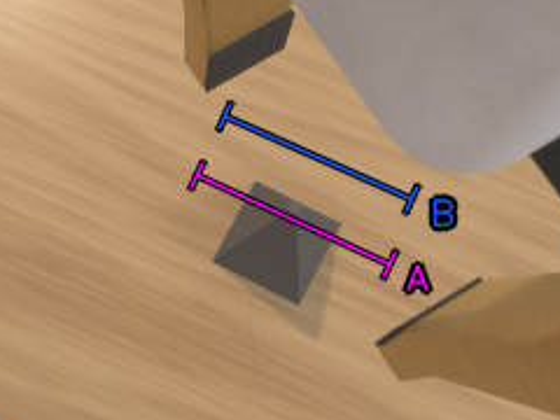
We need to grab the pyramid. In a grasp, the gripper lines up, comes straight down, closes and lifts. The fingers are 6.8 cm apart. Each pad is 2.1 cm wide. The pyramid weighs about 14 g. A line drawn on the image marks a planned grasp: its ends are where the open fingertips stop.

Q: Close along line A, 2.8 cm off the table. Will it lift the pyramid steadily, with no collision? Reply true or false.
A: true
